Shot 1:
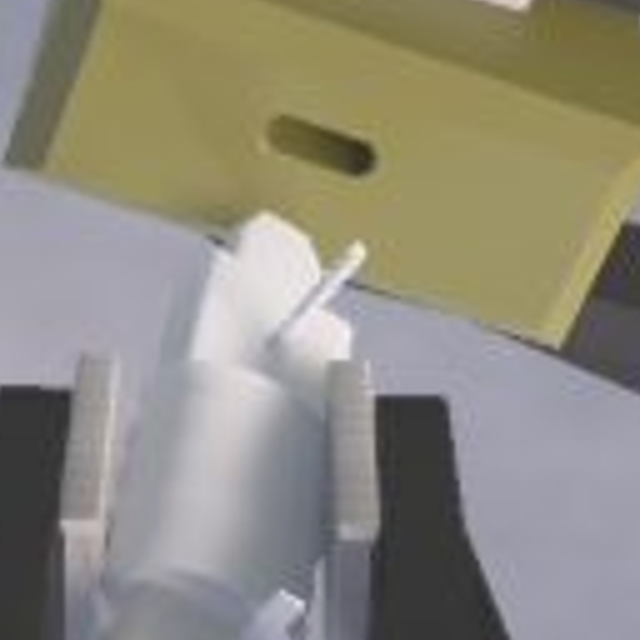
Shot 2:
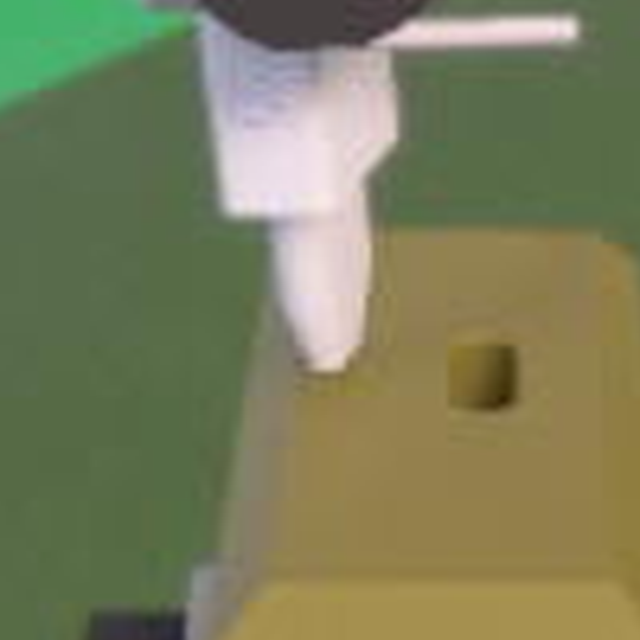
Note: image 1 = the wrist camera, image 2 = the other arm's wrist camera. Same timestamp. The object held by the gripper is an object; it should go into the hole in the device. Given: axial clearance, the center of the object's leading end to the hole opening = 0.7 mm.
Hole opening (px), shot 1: [317, 147]
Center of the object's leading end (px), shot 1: [280, 229]
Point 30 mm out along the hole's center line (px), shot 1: [300, 439]
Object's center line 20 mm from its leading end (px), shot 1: [235, 441]
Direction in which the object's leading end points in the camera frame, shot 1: [0.11, -0.50, 0.86]
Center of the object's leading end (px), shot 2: [336, 354]
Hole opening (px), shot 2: [483, 372]
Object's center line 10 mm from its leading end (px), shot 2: [308, 130]
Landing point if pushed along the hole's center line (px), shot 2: [336, 368]
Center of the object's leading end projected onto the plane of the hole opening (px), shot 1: [280, 224]
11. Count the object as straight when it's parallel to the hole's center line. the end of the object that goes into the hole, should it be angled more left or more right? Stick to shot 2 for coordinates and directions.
left
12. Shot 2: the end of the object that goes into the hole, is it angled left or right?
right
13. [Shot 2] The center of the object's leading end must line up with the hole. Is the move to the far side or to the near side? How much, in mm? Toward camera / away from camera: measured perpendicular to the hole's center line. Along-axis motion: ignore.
Near side, 0.4 mm
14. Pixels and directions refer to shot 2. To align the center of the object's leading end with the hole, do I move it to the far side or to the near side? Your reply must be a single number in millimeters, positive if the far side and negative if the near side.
-0.4
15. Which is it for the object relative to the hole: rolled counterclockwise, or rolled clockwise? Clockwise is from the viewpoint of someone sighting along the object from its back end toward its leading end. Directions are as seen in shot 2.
Clockwise
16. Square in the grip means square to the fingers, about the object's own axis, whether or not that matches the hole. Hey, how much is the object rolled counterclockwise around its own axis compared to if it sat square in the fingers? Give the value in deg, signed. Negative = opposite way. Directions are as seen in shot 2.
-30.8
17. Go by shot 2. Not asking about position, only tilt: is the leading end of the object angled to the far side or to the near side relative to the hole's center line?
Near side
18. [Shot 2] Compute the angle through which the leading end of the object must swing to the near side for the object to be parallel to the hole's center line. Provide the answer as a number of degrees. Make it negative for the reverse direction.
-3.1
